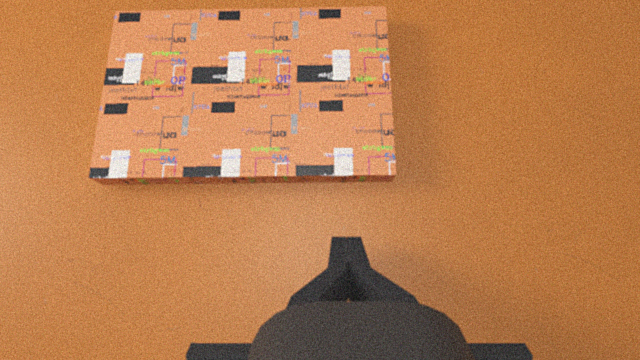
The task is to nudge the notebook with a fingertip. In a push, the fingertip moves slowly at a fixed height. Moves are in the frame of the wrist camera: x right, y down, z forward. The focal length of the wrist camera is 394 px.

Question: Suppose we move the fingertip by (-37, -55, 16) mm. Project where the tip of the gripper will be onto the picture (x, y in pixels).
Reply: (269, 139)

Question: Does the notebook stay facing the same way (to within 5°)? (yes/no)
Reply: yes
